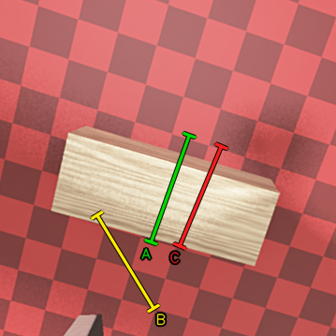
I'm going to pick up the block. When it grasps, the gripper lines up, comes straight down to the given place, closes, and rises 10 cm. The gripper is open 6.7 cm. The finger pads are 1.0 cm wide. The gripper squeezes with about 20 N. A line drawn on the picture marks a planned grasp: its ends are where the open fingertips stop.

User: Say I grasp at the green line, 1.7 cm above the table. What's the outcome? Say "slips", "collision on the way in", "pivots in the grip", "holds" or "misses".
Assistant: holds
